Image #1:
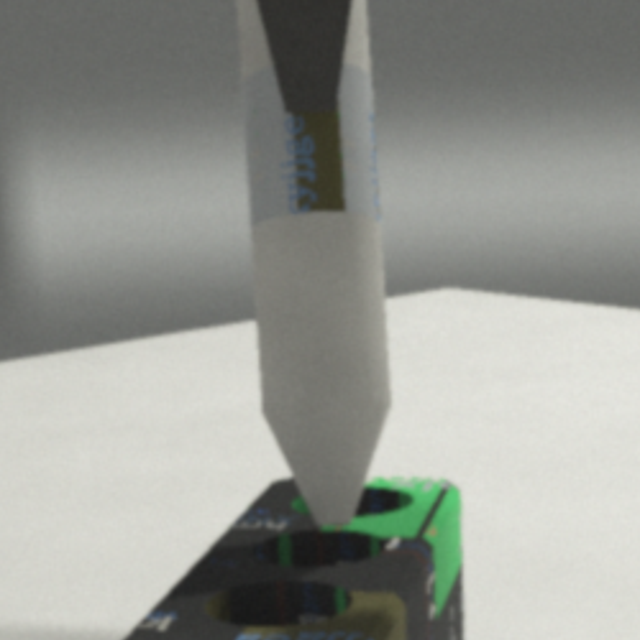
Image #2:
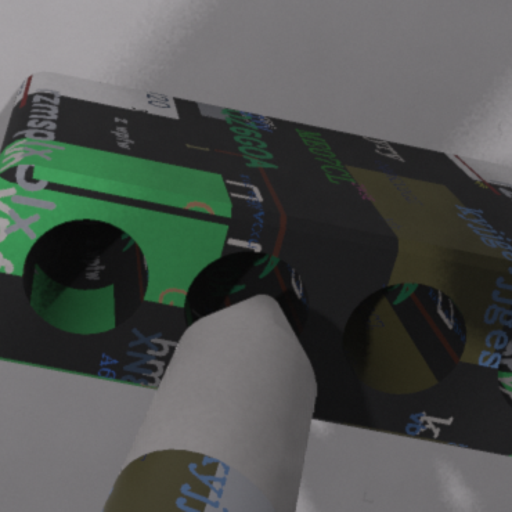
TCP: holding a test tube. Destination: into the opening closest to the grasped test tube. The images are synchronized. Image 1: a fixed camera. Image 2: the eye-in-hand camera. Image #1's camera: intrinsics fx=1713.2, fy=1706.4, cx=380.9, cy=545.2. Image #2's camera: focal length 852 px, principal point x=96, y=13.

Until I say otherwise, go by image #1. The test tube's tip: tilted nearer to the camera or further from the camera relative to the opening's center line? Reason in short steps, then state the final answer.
If it were straight, the test tube would be seen about 74° from end-on
It's seen about 95° from end-on
Its tail end leans 95 - 74 = 21° further from the camera, so its tip points nearer to the camera
Final answer: Nearer
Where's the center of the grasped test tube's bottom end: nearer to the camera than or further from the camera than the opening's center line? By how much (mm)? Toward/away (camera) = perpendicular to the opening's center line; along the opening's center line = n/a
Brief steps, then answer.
Image #1: tip at x=334, y=525, opening at x=319, y=547
Image #2: tip at x=264, y=308, opening at x=246, y=308
Let g be the gap along the axis, d the offset away from image #1's camera, and s the offset to the right in image #1
s ≈ 2.5 mm
In image #1 it looks 3.4 mm out along the axis: 0.96 g + 0.28 d = 3.4
In image #2 it looks 2.9 mm across the axis (right is positive): -0.95 d + 0.3 s = 2.9
Solving: g = 4.2 mm, d = -2.3 mm
Final answer: Nearer, 2.3 mm
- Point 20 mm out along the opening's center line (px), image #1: x=313, y=427
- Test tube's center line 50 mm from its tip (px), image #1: x=315, y=220
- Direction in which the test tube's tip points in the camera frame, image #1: [0.06, 1.00, -0.07]
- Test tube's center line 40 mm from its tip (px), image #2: x=212, y=477
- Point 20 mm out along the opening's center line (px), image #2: x=269, y=381
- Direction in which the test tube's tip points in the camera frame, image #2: [0.34, -0.21, 0.91]
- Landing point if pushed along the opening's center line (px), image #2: x=259, y=295
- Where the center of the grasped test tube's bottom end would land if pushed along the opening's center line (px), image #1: x=335, y=550
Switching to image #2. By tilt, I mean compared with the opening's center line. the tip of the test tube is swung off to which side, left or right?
right
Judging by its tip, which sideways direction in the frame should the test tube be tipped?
Left
